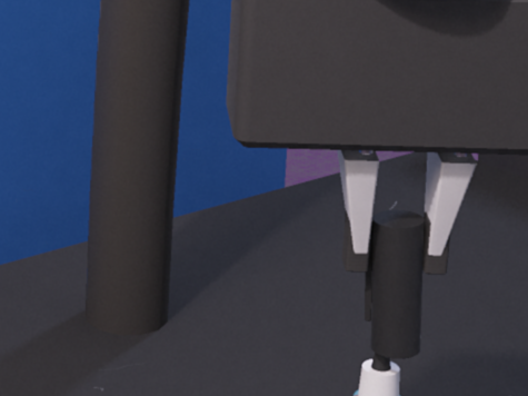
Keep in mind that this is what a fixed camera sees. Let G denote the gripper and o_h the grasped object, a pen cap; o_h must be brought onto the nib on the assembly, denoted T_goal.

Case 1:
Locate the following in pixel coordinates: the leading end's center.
(395, 348)

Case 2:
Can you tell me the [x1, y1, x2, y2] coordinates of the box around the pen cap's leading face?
[370, 337, 420, 359]

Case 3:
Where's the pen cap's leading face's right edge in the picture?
(420, 350)

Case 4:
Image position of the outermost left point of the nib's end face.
(376, 346)

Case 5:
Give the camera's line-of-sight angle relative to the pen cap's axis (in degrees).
65°

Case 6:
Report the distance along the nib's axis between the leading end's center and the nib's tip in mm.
1.0 mm

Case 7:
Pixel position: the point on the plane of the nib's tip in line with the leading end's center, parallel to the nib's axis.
(395, 350)

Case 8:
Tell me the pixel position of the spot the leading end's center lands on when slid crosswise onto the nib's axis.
(382, 344)

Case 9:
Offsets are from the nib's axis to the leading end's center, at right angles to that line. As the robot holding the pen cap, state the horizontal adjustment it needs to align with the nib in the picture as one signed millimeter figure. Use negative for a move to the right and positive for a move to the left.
+4.9 mm

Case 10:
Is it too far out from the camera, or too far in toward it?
Too far in toward the camera, 1.9 mm.

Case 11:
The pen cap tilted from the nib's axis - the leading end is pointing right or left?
Right

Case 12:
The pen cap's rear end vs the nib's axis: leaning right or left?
Left
